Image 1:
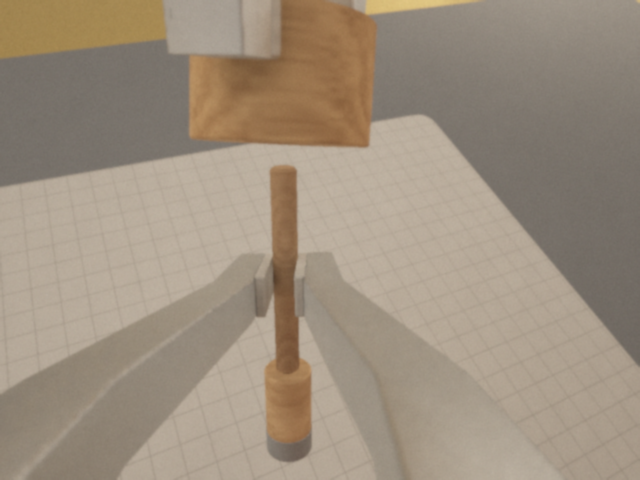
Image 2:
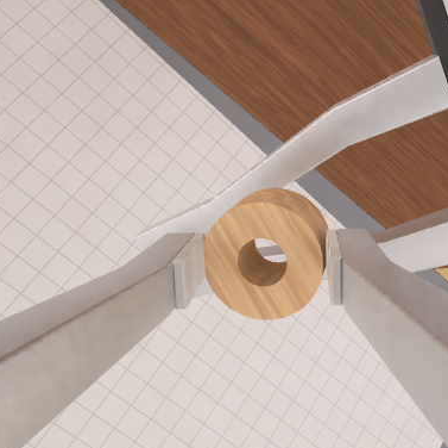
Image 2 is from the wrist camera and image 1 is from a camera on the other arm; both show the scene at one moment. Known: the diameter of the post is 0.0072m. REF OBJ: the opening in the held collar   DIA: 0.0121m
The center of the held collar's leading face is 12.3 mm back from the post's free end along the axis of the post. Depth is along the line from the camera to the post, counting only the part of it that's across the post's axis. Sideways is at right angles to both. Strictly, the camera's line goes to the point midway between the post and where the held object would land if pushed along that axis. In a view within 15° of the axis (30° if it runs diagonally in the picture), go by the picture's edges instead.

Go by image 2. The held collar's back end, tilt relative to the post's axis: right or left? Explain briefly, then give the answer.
Leading end at [276, 241]
10 mm back along its center line: [269, 252]
If it were straight, that would be at [275, 251]
The difference has a component of 5.7 px left
At about 3.91 px/mm, that's 5.7 / 3.91 = 1.5 mm
Its back end leans asin(1.5 / 10) = 9° that way, so its leading end points right
Final answer: left
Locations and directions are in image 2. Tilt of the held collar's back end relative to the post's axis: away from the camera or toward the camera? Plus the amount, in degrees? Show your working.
If it were straight, the held collar would be seen about 15° from end-on
It's seen about 20° from end-on
Its back end leans 20 - 15 = 5° away from the camera, so its leading end points toward the camera
Final answer: away, 5°
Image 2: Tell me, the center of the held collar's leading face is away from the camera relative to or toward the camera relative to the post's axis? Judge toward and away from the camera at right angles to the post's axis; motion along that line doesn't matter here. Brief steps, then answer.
Image 2: leading end at [276, 241], post at [151, 290]
Image 1: leading end at [281, 143], post at [283, 167]
Let g be the gap along the axis, d the offset away from image 2's camera, and s the offset to the right in image 2
s ≈ 26.8 mm
In image 2 it looks -28.8 mm out along the axis: 0.41 g + 0.9 d - 0.17 s = -28.8
In image 1 it looks 3.9 mm out along the axis: 0.98 g + 0.15 d - 0.12 s = 3.9
Solving: g = 12.2 mm, d = -32.5 mm
Final answer: toward
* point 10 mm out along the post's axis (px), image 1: [282, 127]
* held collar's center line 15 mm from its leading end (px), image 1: [284, 49]
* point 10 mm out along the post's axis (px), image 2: [142, 303]
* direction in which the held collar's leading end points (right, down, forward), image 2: [0.15, -0.24, 0.96]
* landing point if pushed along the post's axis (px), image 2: [277, 230]
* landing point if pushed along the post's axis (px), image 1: [282, 213]
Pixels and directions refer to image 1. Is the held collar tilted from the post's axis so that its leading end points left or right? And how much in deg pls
left, 3°
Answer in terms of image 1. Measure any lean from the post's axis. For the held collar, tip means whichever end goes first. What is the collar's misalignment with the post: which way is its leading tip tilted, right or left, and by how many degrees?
Left, 3 degrees
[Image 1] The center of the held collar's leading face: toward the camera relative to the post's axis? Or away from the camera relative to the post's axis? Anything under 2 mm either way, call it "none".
toward
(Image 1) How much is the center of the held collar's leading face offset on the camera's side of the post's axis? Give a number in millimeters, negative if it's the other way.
+42.2
